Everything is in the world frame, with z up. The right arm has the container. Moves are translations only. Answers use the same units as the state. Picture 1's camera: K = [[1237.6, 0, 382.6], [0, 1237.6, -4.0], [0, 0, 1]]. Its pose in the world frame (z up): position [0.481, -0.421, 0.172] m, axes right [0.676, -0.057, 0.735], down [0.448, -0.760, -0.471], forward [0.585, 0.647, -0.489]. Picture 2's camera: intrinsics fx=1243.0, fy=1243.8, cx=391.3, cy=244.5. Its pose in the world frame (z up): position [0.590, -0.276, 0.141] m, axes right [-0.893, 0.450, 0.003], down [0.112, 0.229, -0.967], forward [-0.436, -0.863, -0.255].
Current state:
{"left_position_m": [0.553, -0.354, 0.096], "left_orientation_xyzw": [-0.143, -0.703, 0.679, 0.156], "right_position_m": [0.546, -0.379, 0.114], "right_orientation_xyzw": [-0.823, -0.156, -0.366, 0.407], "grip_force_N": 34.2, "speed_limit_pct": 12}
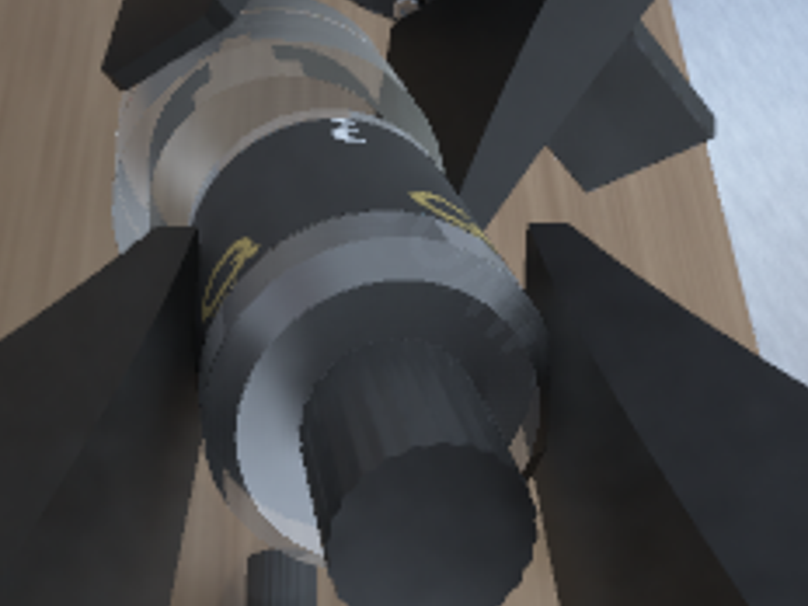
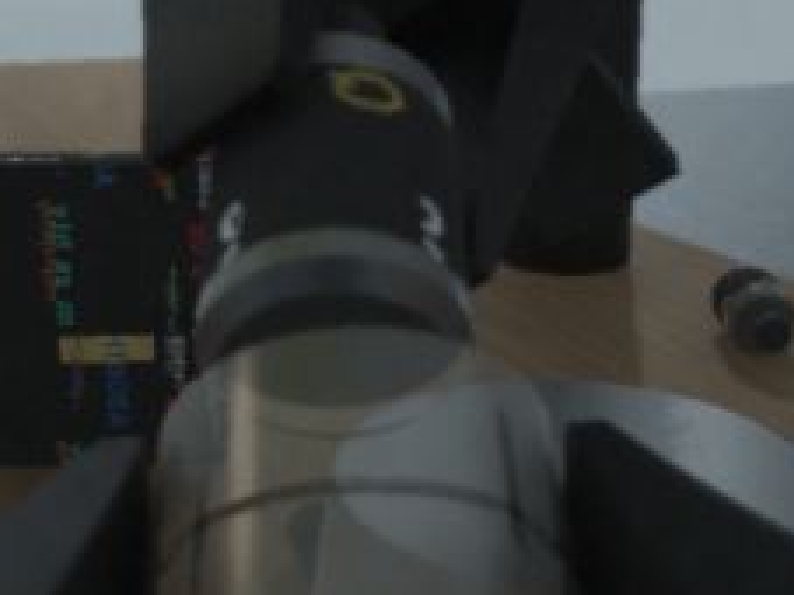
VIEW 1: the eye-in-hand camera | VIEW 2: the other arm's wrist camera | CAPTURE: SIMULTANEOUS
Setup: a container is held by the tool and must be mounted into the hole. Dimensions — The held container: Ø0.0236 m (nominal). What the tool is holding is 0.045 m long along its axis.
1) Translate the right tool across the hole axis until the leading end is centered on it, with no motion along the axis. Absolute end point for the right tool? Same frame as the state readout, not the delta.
[0.544, -0.379, 0.112]
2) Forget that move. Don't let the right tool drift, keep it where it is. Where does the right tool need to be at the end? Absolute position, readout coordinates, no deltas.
[0.546, -0.379, 0.114]
